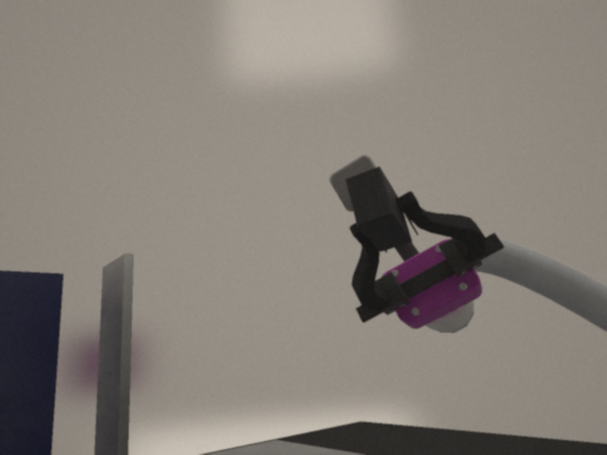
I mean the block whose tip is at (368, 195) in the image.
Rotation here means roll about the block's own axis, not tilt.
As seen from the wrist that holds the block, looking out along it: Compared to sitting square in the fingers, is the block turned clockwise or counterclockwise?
counterclockwise

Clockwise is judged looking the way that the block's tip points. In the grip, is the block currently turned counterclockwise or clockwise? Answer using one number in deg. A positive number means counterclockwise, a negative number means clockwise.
13
